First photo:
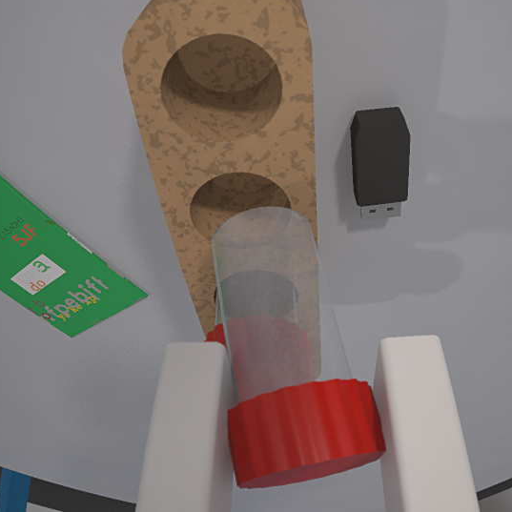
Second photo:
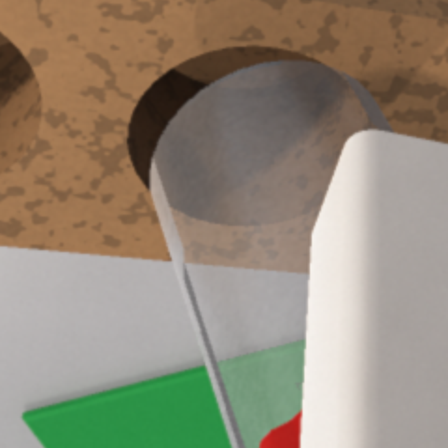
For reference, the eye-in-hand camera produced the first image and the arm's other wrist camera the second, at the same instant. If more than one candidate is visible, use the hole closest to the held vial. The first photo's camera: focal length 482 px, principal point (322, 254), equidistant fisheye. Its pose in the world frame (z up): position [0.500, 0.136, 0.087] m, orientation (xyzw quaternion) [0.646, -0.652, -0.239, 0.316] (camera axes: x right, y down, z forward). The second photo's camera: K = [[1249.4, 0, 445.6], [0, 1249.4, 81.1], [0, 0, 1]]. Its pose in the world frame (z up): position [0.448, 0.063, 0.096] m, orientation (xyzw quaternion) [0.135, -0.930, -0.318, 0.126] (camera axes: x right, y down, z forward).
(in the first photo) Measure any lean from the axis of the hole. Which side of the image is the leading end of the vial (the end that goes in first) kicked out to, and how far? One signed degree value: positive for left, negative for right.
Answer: 9°
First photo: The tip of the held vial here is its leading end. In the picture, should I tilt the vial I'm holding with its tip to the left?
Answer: No
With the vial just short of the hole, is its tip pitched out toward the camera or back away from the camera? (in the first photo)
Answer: Out toward the camera
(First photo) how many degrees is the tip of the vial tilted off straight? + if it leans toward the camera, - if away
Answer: +11°
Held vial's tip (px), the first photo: (260, 235)
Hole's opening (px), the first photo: (240, 213)
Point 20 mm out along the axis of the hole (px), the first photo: (239, 278)
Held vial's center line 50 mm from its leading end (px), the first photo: (311, 461)
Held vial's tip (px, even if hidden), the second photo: (269, 157)
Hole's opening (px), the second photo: (250, 141)
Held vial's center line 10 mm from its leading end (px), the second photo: (299, 223)
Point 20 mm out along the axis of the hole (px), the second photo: (257, 293)
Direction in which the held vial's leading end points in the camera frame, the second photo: [-0.37, -0.53, 0.76]
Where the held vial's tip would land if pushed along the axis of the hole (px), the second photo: (266, 106)
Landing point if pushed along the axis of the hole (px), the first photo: (260, 213)
